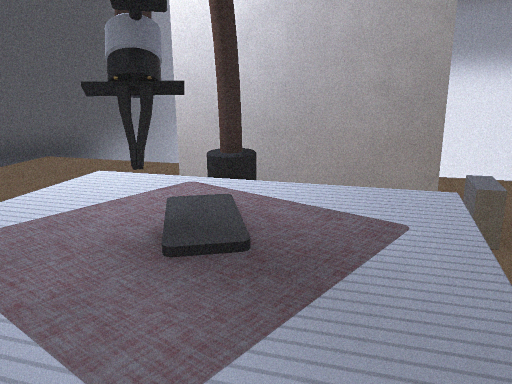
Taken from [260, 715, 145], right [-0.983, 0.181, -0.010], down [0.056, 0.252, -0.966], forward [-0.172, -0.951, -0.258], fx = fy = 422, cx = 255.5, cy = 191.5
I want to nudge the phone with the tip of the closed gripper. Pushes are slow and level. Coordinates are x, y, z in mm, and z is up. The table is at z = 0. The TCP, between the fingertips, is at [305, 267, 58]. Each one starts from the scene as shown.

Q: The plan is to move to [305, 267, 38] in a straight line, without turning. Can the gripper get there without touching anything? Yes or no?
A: Yes

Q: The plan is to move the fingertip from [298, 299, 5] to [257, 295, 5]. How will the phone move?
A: It slides along with almost no turn.

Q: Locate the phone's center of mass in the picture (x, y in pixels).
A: [202, 219]

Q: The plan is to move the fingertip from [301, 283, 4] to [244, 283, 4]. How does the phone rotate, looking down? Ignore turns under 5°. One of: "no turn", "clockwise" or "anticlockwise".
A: clockwise

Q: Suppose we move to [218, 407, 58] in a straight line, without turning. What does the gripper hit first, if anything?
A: Nothing

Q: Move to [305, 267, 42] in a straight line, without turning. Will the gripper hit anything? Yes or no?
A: No

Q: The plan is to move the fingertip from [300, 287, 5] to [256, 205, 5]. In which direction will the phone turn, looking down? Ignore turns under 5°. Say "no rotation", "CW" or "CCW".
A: CW

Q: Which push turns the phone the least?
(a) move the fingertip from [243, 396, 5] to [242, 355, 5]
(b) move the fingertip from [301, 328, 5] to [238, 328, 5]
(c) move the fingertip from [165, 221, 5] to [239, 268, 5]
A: (a)

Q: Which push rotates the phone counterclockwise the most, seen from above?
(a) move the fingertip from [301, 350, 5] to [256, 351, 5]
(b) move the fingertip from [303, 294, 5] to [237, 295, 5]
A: (a)
